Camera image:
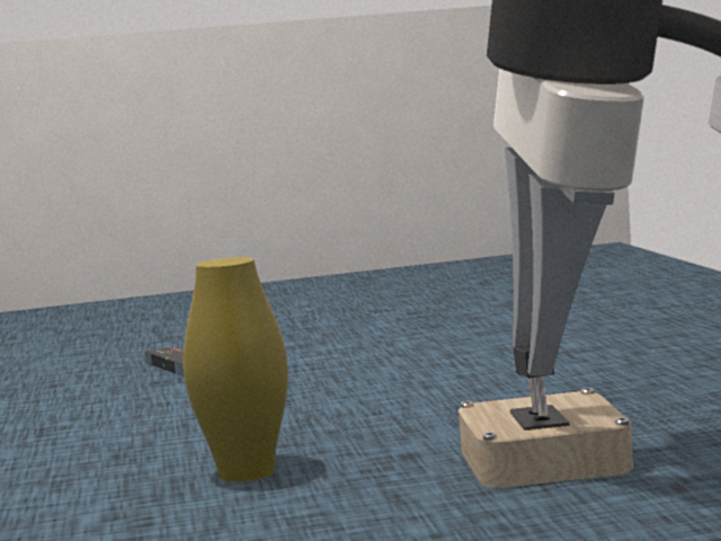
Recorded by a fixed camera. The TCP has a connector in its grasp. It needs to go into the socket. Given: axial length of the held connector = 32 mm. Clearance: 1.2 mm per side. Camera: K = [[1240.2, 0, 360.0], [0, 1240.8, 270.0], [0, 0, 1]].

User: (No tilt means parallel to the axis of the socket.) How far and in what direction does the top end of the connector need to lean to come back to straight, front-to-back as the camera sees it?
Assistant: 7° toward the camera

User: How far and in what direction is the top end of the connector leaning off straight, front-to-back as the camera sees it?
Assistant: 7° away from the camera

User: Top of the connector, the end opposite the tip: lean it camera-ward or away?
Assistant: Camera-ward

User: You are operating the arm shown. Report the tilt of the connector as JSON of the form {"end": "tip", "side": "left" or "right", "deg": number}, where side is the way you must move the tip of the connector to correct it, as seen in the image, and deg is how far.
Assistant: {"end": "tip", "side": "left", "deg": 4}

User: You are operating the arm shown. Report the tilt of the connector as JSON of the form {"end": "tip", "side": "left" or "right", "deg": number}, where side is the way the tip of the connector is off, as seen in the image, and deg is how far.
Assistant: {"end": "tip", "side": "right", "deg": 4}

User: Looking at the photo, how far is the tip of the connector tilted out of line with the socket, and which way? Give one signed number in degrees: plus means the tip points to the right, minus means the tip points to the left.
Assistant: 4°

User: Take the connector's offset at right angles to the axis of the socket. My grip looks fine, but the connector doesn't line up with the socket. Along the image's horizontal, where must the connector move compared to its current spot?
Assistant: To the left of it.

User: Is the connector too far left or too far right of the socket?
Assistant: right

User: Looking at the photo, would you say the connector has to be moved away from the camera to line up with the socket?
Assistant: Yes

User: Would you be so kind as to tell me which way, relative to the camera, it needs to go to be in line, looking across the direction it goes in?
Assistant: Away from the camera
